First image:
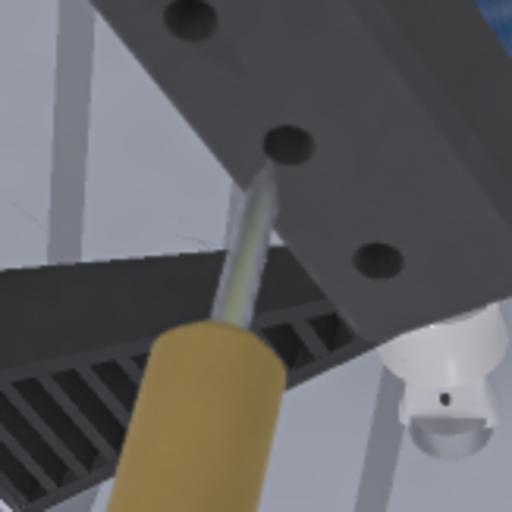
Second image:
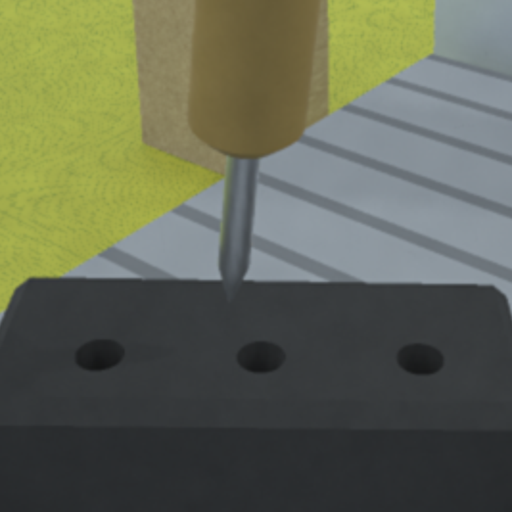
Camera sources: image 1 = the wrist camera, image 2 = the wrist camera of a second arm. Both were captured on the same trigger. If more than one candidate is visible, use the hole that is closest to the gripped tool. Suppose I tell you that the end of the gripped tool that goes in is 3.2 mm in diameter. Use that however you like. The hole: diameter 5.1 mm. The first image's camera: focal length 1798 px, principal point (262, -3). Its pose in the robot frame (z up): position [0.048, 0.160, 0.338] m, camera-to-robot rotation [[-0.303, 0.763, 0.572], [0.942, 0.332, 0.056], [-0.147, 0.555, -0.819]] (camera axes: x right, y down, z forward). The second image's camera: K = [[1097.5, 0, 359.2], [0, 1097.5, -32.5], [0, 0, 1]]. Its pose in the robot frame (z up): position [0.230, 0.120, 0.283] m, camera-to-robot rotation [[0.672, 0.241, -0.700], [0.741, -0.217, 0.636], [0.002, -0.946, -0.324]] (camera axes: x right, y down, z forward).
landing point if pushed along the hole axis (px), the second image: (229, 350)
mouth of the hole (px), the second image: (261, 356)
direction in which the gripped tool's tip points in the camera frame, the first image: [0.19, -0.68, 0.71]
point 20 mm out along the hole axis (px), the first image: (263, 299)
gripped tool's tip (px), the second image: (230, 300)
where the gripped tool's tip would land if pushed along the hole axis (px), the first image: (278, 118)
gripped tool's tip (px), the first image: (270, 162)
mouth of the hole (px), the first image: (288, 145)
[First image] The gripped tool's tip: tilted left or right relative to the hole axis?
right
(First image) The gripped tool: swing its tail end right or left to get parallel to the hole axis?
right
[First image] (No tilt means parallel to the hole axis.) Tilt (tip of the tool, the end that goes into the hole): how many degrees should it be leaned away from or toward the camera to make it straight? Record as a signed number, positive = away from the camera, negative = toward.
8°
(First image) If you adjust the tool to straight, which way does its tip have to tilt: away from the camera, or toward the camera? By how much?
Away from the camera, 8 degrees
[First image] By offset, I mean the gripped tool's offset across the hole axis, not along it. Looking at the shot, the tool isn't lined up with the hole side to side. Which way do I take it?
Right
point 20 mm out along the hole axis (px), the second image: (264, 186)
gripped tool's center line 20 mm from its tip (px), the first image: (224, 343)
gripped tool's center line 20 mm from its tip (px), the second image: (245, 140)
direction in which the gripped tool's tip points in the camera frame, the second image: [-0.12, 0.89, 0.44]
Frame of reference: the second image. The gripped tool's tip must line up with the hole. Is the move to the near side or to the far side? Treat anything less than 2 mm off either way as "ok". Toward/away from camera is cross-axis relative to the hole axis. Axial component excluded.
ok
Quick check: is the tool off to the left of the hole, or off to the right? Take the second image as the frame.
It's off to the left.
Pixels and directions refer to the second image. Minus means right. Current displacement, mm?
3 mm
